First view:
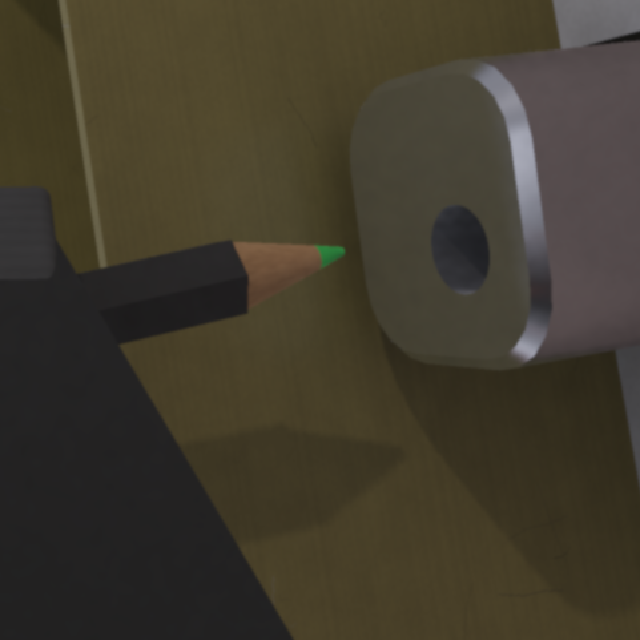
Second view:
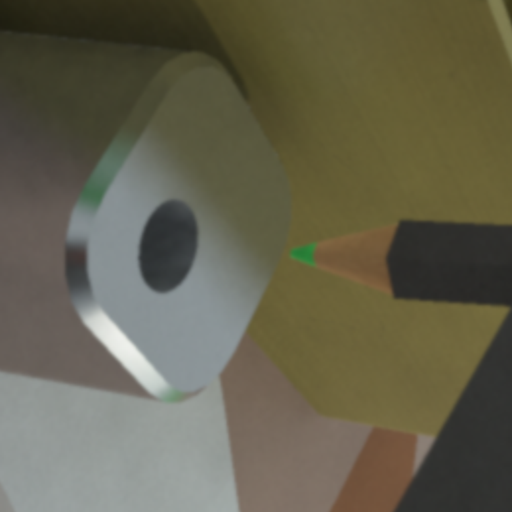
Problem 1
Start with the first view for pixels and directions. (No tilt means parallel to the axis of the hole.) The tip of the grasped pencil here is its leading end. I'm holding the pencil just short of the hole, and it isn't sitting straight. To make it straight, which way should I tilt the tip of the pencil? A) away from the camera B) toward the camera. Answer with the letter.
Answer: A
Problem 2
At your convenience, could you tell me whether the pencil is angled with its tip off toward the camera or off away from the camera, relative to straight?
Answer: Toward
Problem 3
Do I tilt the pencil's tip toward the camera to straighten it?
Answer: No.
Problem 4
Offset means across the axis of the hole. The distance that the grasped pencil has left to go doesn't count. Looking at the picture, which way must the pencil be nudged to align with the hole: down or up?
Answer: Down
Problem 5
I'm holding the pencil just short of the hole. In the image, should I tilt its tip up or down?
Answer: Down
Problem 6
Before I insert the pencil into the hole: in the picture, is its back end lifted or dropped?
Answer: Dropped
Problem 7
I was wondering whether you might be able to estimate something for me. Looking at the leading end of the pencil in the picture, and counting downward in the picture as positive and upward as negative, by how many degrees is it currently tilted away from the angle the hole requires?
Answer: -4°
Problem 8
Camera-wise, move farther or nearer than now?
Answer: Nearer
